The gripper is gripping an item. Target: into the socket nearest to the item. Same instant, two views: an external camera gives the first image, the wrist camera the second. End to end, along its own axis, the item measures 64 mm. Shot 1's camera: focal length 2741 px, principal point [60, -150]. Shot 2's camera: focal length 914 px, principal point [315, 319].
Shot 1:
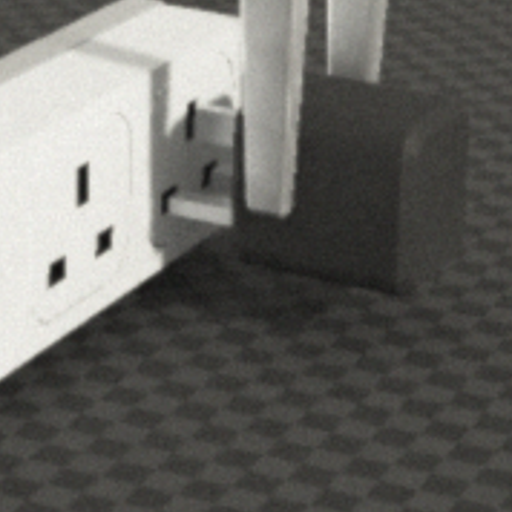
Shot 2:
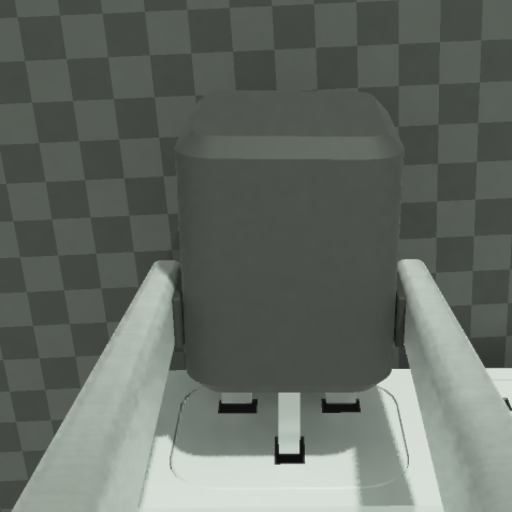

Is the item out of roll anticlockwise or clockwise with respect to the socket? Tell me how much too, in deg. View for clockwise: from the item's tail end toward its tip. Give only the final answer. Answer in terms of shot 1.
0°

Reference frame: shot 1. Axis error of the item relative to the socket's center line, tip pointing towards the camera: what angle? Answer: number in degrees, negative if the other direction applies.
0

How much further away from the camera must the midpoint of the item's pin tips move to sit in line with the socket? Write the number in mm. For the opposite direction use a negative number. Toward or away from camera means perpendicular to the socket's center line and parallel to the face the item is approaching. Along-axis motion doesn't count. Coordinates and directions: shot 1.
0
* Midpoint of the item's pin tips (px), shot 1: [195, 150]
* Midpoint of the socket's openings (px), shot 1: [190, 149]
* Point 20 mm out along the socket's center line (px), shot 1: [265, 164]
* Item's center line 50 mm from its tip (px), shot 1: [387, 187]
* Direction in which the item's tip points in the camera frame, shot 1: [-0.87, -0.12, 0.48]
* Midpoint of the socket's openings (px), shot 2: [289, 429]
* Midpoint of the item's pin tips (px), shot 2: [289, 423]
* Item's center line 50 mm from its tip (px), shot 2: [289, 186]
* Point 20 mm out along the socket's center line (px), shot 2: [289, 342]
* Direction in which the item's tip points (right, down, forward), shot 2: [-0.01, 0.90, 0.43]
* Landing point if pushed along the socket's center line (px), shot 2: [289, 429]
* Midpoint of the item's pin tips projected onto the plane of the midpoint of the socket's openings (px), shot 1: [190, 149]
